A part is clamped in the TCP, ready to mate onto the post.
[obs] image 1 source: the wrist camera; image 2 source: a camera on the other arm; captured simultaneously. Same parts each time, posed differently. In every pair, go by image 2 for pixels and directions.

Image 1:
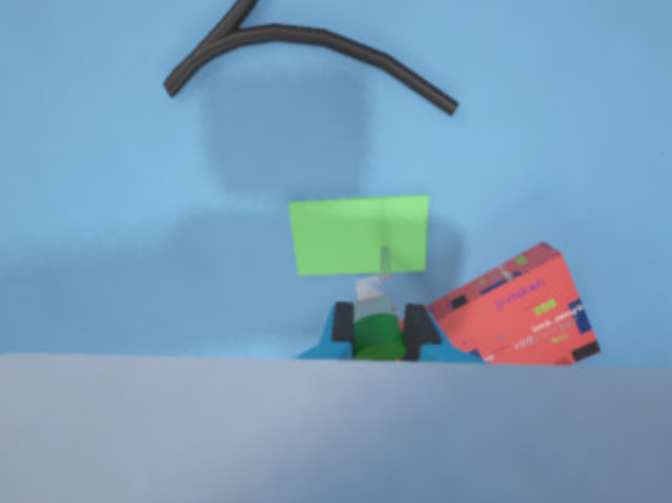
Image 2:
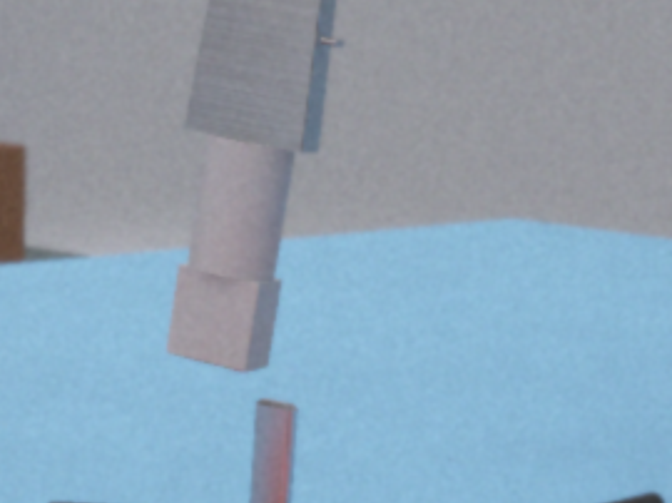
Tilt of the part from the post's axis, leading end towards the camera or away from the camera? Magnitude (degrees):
0 degrees
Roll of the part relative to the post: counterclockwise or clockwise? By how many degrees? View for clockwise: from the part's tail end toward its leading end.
counterclockwise, 11 degrees
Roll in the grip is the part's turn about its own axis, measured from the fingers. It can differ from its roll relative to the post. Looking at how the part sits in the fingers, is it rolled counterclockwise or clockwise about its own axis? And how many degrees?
counterclockwise, 16 degrees
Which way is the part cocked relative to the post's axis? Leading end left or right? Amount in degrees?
left, 6 degrees

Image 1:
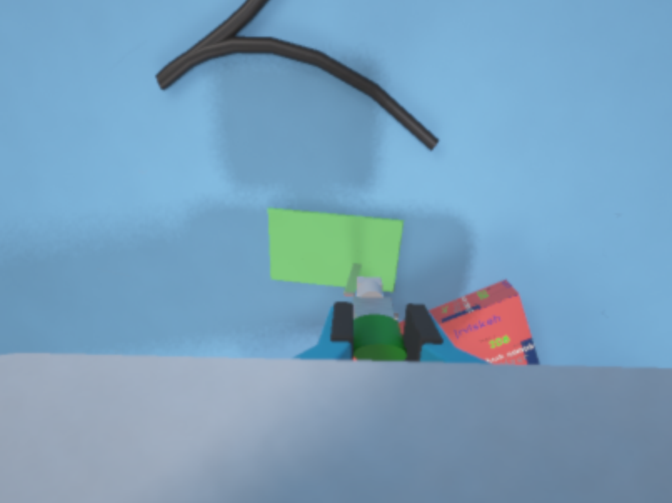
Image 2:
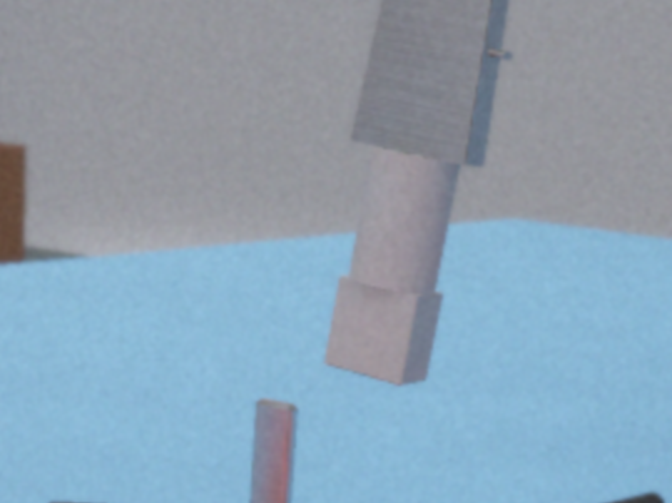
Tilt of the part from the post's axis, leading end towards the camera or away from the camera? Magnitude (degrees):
0 degrees
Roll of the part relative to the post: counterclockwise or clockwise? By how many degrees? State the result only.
counterclockwise, 3 degrees
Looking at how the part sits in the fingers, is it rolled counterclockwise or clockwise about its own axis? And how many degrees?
0 degrees
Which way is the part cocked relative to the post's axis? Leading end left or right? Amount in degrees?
left, 6 degrees

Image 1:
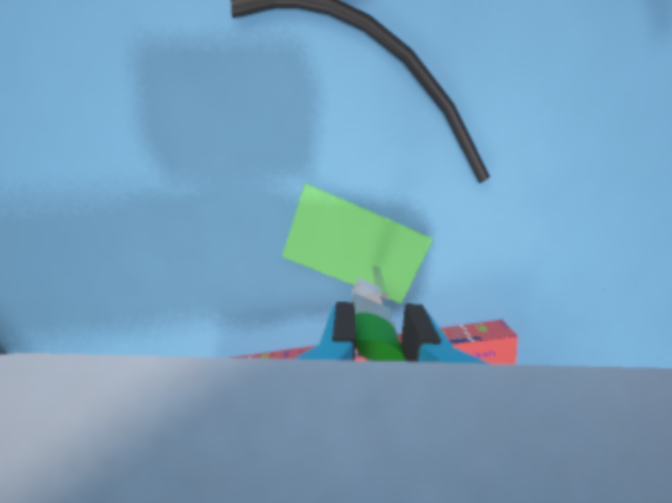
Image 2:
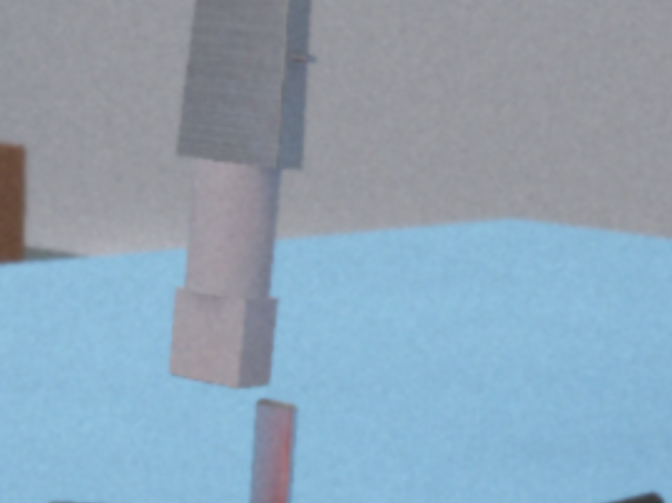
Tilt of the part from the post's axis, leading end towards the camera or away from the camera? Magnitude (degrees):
towards, 2 degrees
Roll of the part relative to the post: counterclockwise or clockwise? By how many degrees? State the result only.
clockwise, 2 degrees
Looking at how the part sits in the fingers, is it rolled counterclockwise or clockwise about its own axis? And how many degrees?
clockwise, 22 degrees
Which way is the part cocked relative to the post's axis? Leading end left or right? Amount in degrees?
left, 2 degrees

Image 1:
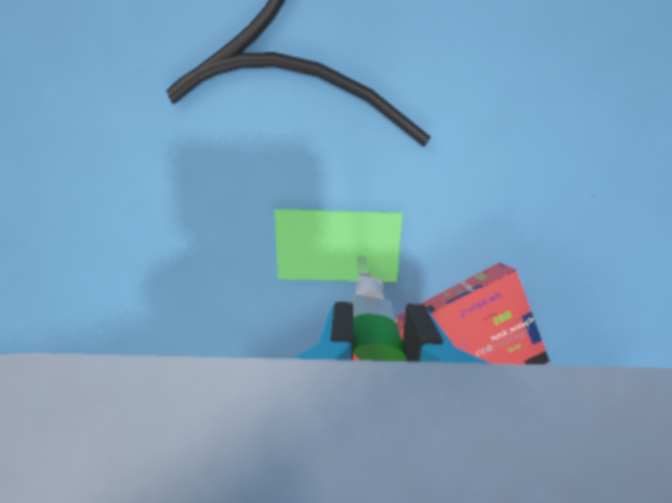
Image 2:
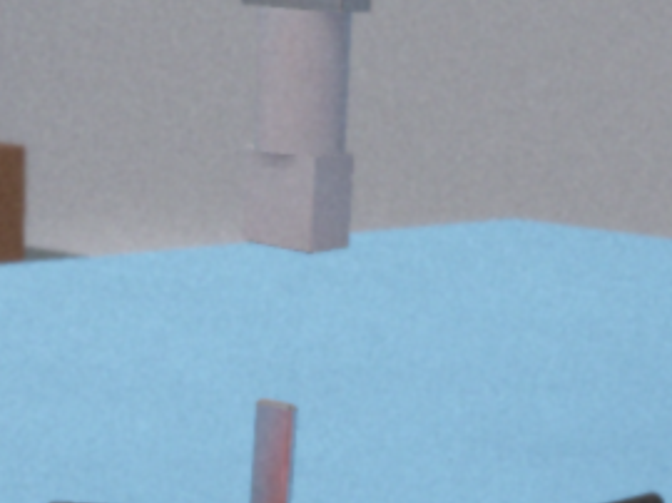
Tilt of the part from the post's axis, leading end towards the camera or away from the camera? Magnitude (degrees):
away, 3 degrees
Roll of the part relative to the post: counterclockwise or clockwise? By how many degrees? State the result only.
clockwise, 9 degrees
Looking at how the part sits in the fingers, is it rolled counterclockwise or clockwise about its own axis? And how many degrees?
clockwise, 9 degrees
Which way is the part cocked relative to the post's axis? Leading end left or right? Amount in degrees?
right, 2 degrees

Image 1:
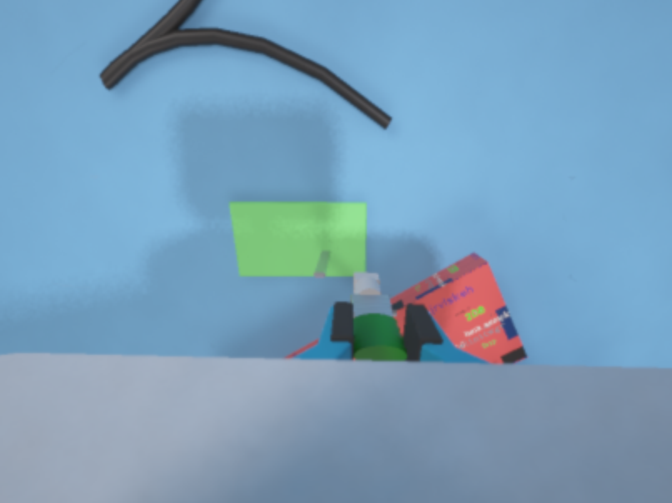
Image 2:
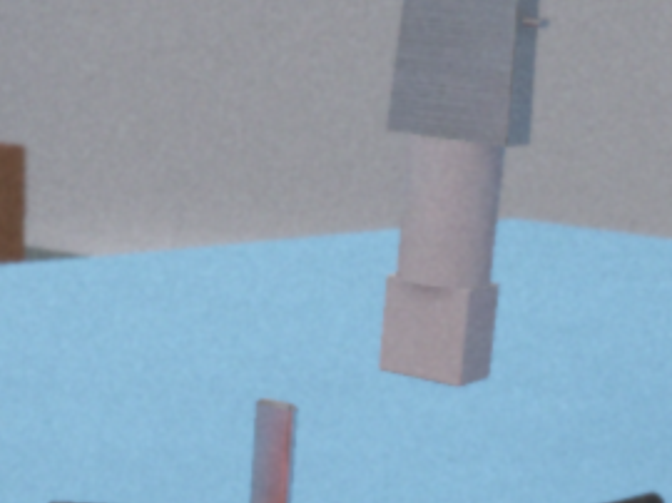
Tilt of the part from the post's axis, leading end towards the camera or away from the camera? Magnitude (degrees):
away, 2 degrees
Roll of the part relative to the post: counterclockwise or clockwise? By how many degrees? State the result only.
clockwise, 1 degree
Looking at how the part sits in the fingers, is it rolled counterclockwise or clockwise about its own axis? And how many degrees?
0 degrees
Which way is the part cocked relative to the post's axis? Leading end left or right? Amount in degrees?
0 degrees

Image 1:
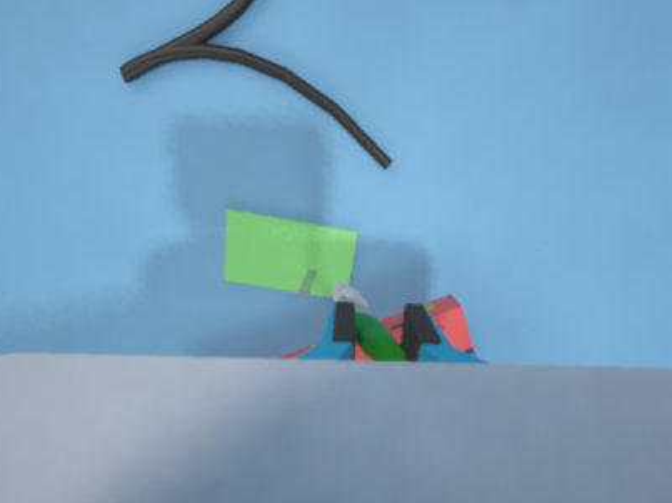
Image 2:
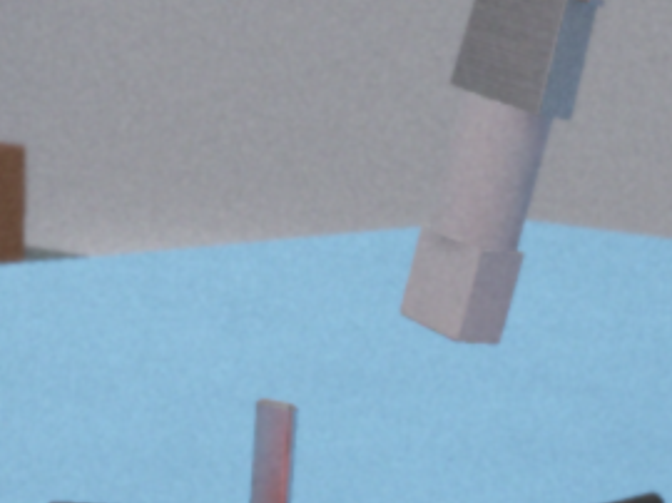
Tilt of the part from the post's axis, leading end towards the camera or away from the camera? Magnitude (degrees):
away, 3 degrees
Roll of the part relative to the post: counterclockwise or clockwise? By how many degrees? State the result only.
clockwise, 20 degrees
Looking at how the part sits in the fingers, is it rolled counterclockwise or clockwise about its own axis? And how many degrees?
clockwise, 28 degrees
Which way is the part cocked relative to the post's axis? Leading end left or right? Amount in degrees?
left, 9 degrees
